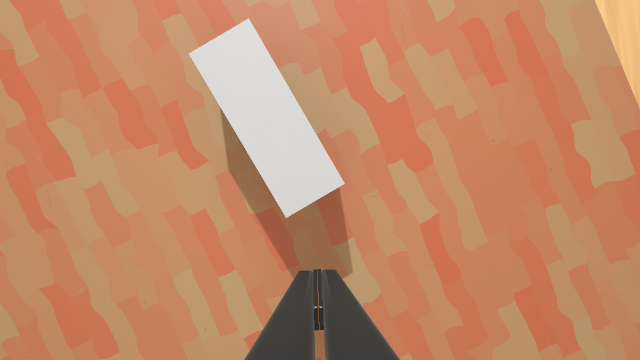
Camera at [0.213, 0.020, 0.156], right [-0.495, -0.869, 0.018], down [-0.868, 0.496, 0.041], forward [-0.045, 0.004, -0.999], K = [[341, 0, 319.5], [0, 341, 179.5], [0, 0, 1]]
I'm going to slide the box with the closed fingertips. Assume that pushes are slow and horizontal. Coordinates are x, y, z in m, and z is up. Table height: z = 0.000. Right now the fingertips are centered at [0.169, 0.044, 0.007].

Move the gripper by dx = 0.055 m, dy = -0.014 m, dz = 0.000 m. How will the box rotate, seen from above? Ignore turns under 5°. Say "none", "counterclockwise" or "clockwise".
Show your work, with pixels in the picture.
The push goes from [317, 278] to [284, 155].
In the picture, it goes mostly up.
The center of mass is at [273, 125].
The push's line passes through the center of mass.
Pushing up, through the center of mass, slides it with almost no turn.
Answer: none

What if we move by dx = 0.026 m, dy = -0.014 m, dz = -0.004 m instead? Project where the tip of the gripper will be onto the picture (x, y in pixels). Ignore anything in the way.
[316, 210]

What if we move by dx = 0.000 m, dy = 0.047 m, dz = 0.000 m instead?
[225, 331]
